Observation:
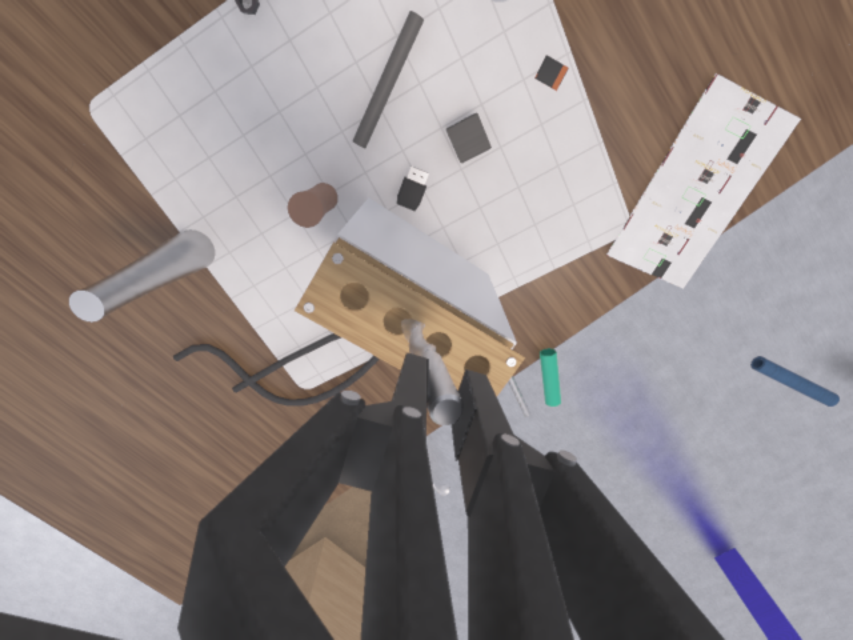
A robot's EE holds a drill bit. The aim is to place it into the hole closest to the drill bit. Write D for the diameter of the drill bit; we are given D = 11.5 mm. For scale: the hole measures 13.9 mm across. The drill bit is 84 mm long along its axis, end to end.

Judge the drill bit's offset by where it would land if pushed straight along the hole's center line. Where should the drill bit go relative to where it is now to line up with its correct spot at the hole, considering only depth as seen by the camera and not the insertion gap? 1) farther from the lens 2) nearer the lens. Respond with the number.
2
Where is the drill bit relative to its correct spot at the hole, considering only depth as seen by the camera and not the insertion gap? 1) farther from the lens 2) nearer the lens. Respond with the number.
1
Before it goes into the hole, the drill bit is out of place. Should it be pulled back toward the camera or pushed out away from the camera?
Pulled back
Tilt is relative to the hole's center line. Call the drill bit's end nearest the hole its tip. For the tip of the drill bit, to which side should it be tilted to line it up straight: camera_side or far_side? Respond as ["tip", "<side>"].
["tip", "far_side"]
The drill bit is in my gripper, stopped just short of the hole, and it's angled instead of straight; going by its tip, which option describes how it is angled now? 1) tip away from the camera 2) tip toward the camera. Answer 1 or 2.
2
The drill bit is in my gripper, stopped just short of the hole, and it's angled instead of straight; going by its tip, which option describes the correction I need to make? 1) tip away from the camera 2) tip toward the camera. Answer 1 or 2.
1
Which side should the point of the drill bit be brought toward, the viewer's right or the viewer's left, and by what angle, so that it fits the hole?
The viewer's right, 5°
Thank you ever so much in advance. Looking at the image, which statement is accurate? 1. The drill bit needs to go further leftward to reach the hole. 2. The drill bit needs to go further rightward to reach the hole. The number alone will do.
1
